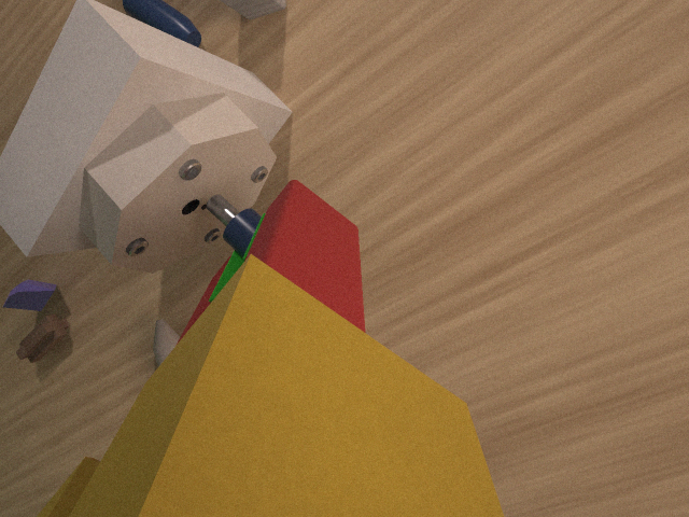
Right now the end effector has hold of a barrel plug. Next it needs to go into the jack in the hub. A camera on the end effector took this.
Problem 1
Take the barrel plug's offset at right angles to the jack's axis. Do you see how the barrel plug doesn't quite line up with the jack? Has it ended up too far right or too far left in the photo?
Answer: It's ended up too far right.
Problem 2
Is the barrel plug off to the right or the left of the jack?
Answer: It's off to the right.
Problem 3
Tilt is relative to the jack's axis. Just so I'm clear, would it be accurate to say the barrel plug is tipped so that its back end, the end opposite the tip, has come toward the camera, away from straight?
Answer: Yes
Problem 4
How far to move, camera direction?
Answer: 3.0 mm away from the camera.
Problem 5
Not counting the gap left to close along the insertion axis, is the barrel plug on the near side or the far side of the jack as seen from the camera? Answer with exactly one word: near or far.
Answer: near
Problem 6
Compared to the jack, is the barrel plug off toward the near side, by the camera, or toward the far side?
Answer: Toward the near side, 3.0 mm.
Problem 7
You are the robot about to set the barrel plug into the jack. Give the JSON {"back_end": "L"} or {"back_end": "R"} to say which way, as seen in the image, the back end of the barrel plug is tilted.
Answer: {"back_end": "R"}
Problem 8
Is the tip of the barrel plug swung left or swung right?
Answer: It's swung left.
